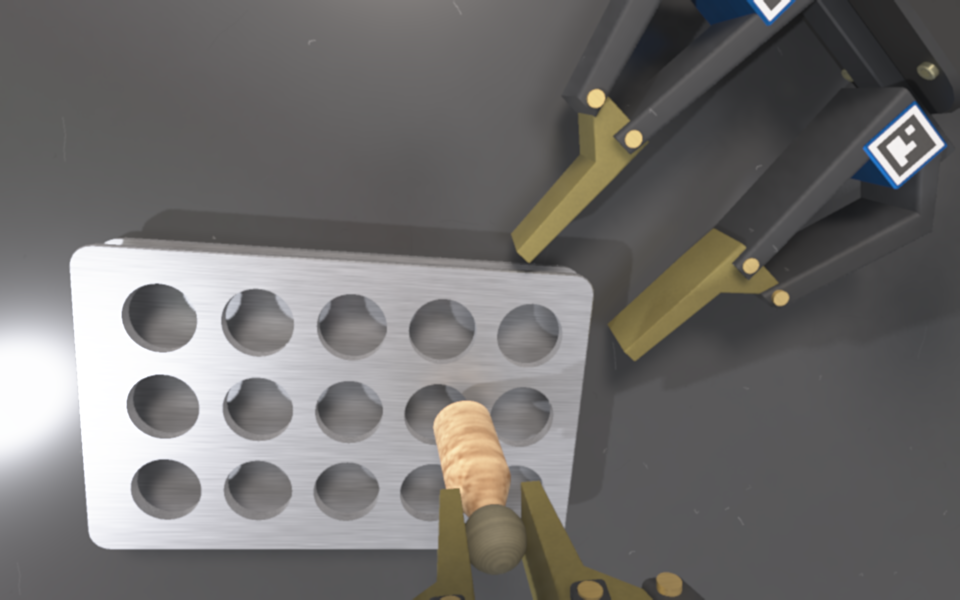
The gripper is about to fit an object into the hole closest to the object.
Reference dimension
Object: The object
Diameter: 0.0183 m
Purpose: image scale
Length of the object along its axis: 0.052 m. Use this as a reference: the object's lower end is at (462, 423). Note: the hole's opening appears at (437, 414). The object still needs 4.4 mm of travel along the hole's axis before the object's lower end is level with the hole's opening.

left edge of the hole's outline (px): (404, 419)
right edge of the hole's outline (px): (469, 410)
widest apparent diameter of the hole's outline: 66 px
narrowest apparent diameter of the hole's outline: 61 px
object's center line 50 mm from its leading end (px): (500, 558)
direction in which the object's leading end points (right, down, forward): [-0.22, -0.48, 0.85]
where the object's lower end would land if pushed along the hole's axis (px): (461, 417)
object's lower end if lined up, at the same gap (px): (437, 420)
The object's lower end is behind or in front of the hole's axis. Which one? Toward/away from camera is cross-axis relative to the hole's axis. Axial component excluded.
behind
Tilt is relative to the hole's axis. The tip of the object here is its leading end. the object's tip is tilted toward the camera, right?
yes
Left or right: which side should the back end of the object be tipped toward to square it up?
Left
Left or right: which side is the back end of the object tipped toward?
Right
